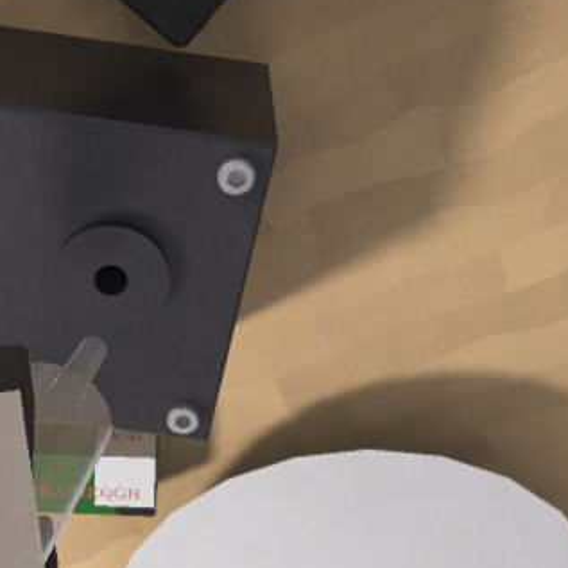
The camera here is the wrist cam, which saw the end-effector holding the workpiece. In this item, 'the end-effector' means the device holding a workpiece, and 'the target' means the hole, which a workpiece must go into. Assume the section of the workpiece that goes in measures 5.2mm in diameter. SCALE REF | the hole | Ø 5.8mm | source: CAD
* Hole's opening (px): (110,280)
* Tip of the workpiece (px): (94,348)
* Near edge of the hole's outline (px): (113,265)
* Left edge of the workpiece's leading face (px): (81,344)
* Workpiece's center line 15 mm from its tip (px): (63,398)
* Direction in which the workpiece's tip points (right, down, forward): [0.32, -0.58, 0.75]
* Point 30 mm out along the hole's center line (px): (97,378)
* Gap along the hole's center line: 18.1 mm
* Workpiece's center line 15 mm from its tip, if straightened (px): (86,401)
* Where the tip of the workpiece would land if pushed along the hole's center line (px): (102,291)
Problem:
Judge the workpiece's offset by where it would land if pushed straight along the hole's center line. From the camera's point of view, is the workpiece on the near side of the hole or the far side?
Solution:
The far side.
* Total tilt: 13.1 degrees
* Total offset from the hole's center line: 2.6 mm
